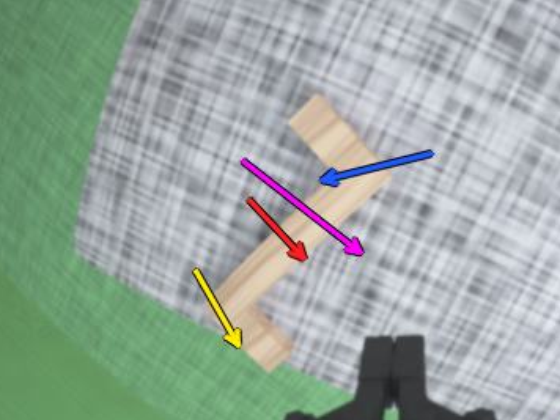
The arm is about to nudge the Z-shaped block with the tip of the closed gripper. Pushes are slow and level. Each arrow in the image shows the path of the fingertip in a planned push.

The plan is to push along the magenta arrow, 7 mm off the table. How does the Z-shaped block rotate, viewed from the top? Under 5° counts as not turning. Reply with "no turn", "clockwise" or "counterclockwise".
clockwise
